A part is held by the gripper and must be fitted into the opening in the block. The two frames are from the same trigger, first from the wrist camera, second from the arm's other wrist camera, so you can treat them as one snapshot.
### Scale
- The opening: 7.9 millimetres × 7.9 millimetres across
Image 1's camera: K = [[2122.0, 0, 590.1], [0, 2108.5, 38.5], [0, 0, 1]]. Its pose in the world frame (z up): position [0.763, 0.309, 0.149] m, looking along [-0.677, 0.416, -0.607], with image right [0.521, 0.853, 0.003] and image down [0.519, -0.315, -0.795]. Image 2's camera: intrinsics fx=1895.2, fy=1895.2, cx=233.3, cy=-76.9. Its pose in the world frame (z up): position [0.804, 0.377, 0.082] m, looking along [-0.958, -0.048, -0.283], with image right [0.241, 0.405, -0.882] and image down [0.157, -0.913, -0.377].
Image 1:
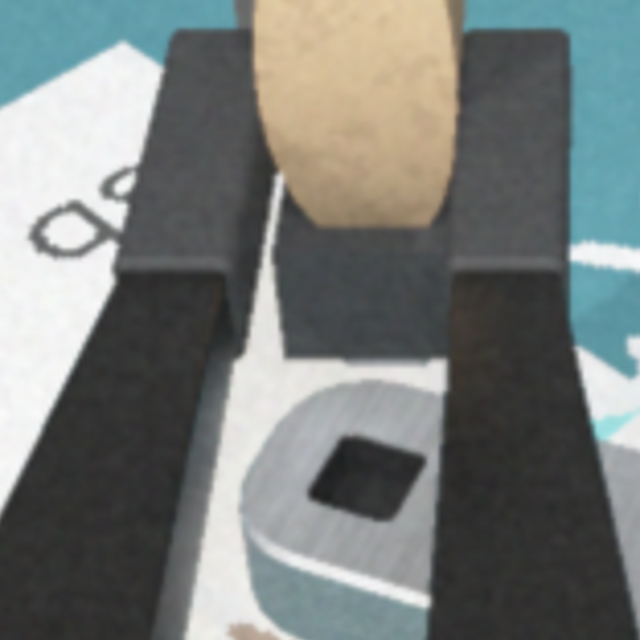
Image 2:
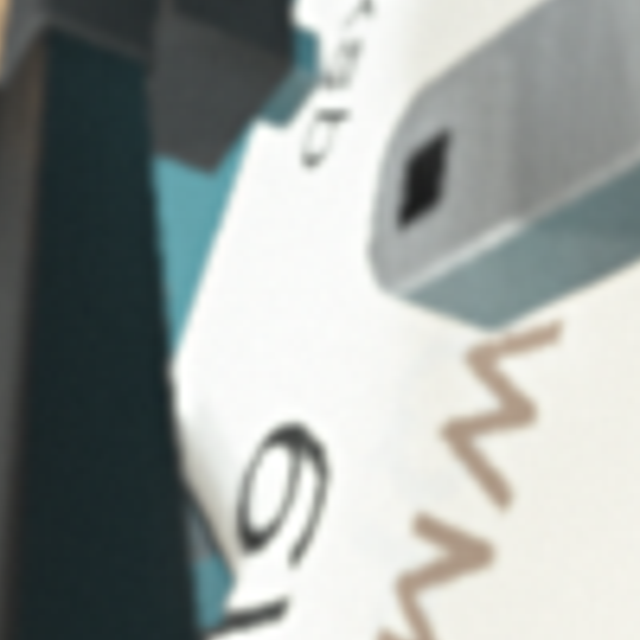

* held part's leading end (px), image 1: (390, 336)
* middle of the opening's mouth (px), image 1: (367, 476)
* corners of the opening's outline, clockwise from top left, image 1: (345, 431), (429, 456), (390, 524), (304, 497)
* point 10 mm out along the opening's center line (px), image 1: (359, 395)
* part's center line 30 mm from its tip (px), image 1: (367, 47)
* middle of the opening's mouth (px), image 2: (423, 179)
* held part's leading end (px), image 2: (303, 82)
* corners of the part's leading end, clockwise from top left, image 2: (323, 28), (325, 83), (284, 137), (283, 81)
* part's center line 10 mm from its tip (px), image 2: (202, 41)
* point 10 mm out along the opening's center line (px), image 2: (325, 140)
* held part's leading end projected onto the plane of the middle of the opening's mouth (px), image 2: (434, 135)
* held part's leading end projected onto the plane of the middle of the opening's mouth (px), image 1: (398, 447)

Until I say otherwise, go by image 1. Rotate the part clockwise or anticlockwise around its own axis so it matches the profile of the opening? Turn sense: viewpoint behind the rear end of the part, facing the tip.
clockwise

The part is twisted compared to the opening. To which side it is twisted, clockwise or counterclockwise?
Counterclockwise

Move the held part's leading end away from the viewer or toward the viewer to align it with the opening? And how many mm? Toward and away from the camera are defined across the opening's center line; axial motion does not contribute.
toward, 3.0 mm

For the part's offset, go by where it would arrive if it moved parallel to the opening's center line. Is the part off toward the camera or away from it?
away

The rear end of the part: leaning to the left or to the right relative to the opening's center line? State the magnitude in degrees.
0°

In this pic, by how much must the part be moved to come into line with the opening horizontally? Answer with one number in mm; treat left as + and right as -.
+2.8 mm

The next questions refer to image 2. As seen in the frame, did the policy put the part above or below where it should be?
Above

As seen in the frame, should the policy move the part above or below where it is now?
Below
